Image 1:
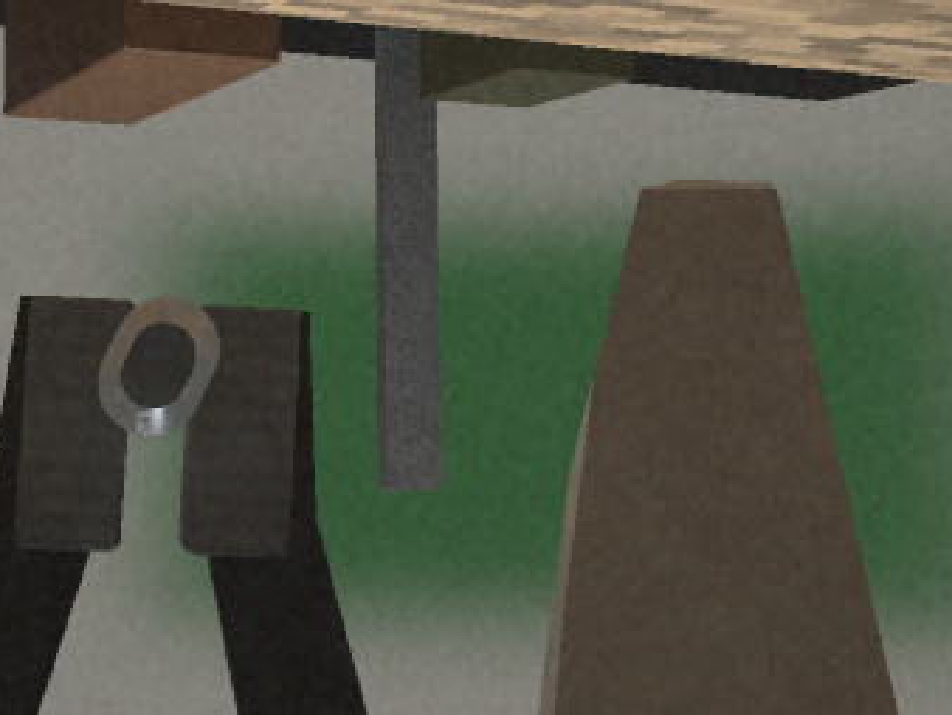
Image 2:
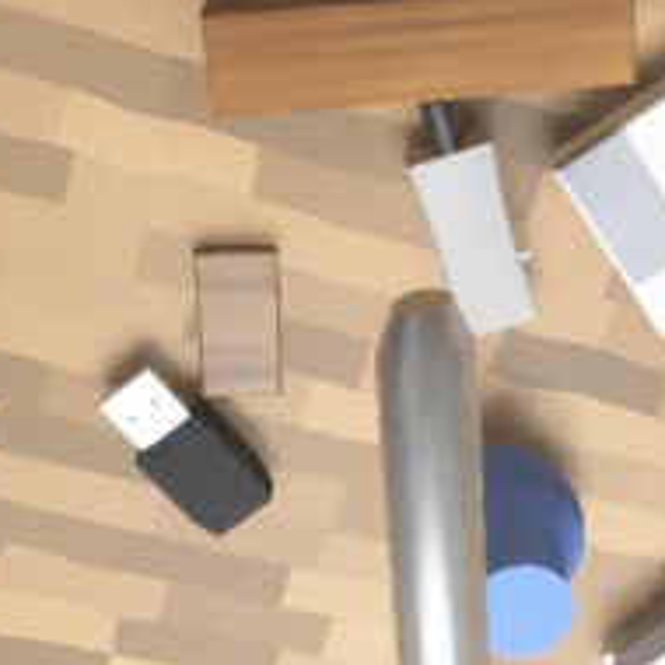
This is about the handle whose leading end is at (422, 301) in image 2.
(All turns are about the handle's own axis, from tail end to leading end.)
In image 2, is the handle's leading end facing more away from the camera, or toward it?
Toward
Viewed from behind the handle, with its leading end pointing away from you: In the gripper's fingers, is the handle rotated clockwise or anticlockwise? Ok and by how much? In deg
Anticlockwise, 22.4 deg
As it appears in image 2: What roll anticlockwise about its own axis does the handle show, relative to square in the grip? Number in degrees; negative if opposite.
-22.4
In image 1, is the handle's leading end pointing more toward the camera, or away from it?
Toward
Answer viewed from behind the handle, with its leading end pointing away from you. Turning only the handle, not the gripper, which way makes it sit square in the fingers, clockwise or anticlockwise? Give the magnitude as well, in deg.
Clockwise, 22.4 deg
